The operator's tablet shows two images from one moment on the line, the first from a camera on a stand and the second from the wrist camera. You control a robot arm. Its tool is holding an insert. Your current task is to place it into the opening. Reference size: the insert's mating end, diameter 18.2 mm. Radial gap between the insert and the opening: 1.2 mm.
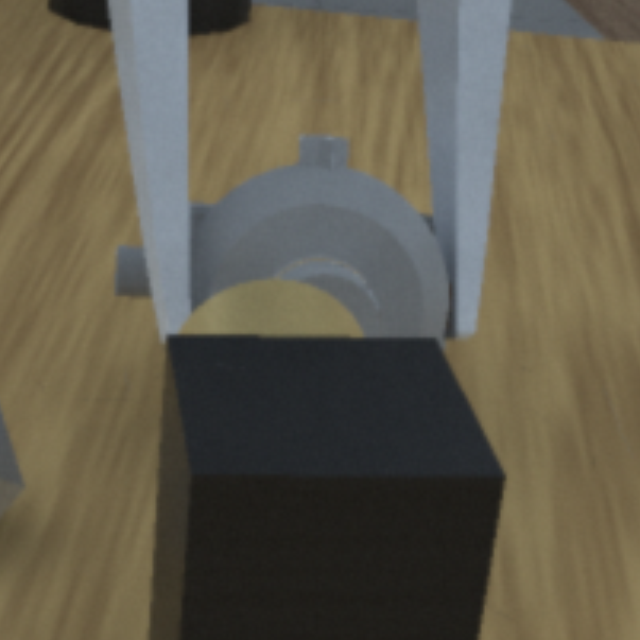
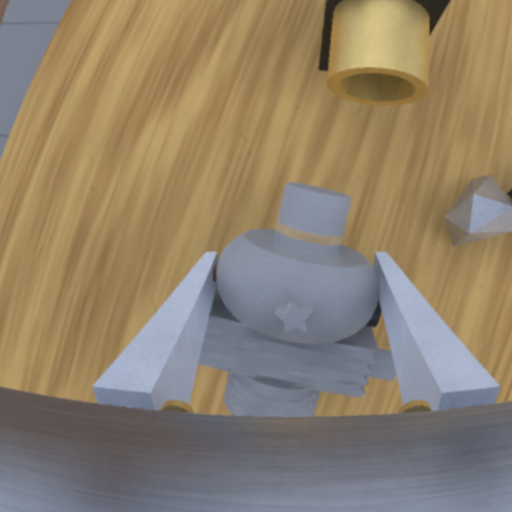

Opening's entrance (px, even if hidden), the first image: [268, 373]
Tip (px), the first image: [323, 330]
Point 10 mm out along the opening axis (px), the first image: [258, 340]
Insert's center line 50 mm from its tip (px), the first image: [304, 276]
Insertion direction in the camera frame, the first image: [0.13, 0.45, -0.88]
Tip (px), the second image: [318, 189]
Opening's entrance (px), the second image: [377, 88]
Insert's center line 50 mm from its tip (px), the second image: [280, 356]
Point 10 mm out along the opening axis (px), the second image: [375, 123]
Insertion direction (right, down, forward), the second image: [0.11, -0.98, 0.15]
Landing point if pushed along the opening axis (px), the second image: [328, 91]
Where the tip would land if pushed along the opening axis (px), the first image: [356, 419]
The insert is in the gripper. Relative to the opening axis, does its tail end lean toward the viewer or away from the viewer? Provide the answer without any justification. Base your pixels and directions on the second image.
Away
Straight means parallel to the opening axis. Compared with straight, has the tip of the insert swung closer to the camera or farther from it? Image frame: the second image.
closer
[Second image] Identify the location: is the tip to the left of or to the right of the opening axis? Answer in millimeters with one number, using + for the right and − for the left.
-13.3
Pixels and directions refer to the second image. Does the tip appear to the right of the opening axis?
No
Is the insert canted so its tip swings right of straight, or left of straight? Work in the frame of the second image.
Right
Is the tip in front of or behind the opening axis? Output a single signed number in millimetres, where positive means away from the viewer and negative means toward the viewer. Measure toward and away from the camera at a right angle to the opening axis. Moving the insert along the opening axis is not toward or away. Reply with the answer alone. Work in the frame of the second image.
5.7
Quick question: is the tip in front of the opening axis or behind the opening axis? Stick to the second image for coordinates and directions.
Behind
